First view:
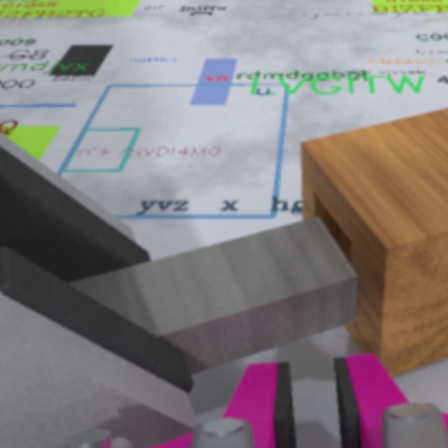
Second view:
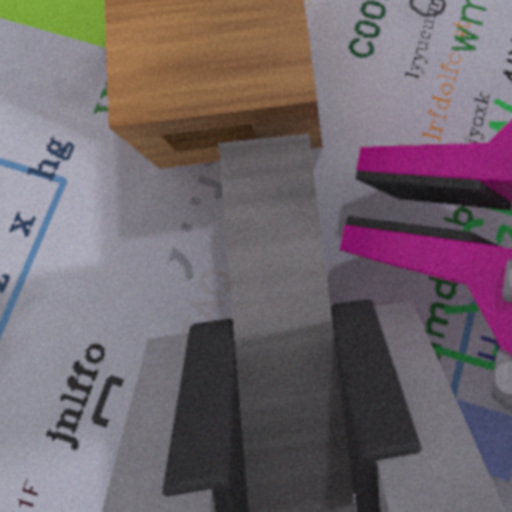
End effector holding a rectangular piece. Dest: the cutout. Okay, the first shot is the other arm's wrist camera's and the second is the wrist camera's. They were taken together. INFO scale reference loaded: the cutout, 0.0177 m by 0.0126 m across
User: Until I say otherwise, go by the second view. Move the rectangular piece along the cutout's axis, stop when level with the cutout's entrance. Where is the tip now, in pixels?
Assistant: (263,127)
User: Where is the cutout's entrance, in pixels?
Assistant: (211,138)
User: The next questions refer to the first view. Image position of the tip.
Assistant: (336,268)
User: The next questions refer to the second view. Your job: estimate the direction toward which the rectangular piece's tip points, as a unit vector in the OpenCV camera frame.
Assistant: [-0.14, -0.95, 0.28]
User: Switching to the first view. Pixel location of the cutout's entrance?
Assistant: (331,240)
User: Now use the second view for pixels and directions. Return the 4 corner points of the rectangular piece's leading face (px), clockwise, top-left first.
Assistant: (218,143), (308,133), (307,150), (225,159)
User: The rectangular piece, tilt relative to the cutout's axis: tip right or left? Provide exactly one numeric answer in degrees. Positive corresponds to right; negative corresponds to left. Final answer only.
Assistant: 0
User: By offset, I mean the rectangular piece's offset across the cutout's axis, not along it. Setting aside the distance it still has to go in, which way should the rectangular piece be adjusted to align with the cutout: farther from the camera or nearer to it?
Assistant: Farther
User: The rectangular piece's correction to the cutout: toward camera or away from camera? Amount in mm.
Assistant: Away from camera, 4.1 mm.
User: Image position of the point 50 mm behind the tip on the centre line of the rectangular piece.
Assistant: (293,418)
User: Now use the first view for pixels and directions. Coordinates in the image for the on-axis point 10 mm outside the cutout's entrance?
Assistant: (285,253)
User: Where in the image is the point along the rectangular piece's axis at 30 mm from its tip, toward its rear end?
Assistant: (178,314)
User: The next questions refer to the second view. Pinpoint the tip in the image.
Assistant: (265,146)
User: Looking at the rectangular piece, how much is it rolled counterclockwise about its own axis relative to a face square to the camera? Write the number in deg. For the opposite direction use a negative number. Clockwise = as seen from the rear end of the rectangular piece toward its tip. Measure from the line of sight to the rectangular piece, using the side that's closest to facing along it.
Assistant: 1
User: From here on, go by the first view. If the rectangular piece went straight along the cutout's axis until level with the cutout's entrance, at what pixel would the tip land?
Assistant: (355,262)
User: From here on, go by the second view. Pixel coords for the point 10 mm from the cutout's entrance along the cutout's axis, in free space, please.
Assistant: (215,186)
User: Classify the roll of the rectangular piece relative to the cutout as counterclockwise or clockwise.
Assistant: Clockwise
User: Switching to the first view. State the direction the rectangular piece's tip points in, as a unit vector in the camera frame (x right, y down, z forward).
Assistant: [0.93, -0.24, 0.29]
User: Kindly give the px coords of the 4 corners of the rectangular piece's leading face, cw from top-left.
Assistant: (318,216), (357,276), (354,322), (317,261)
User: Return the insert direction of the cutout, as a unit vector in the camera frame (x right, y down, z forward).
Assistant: [0.93, -0.24, 0.29]
